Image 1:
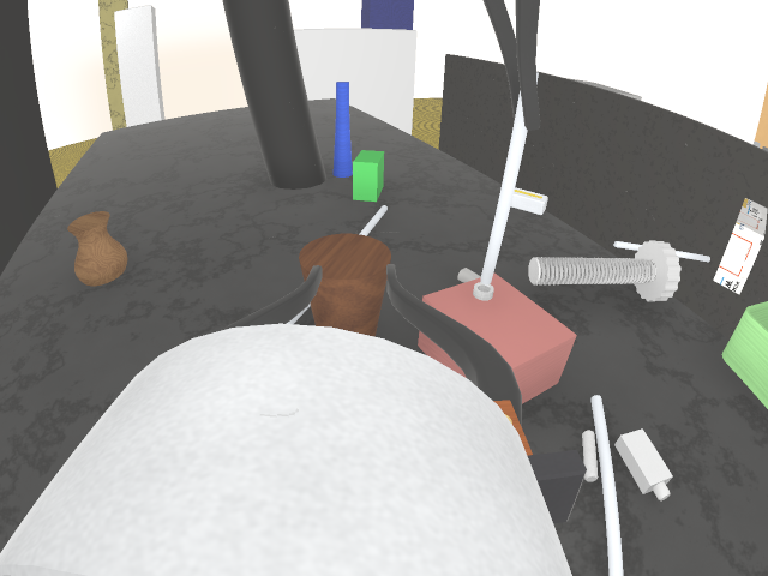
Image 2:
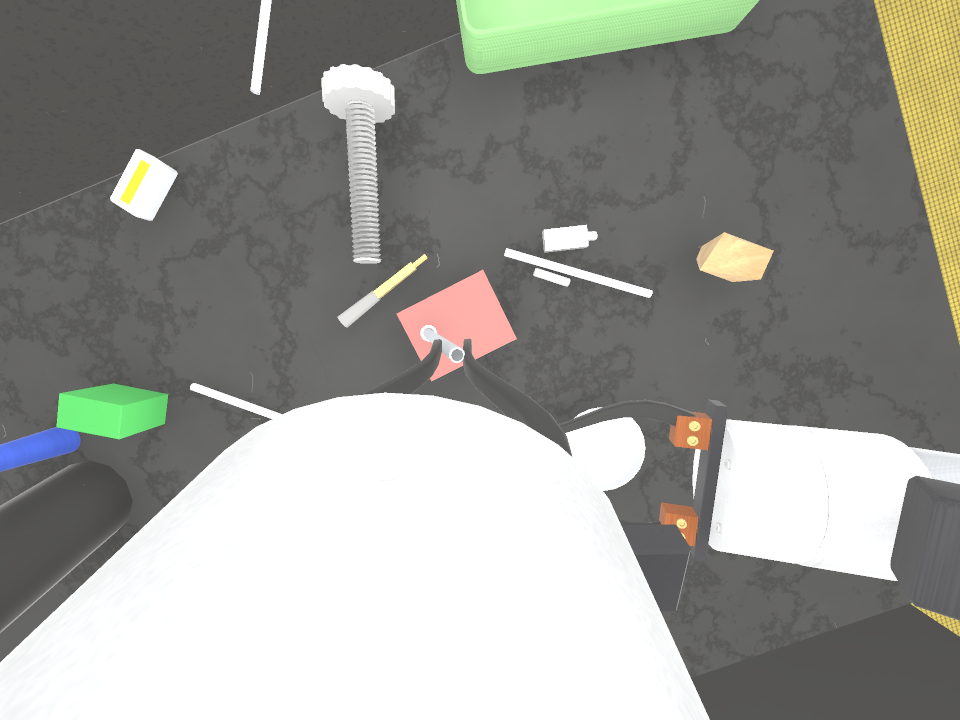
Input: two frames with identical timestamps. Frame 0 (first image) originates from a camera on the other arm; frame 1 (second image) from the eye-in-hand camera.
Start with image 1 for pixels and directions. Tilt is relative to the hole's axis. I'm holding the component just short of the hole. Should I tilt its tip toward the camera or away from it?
Toward the camera.
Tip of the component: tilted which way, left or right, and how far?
3° to the left
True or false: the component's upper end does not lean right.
false
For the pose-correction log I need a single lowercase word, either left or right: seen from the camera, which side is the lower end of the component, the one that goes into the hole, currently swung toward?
left
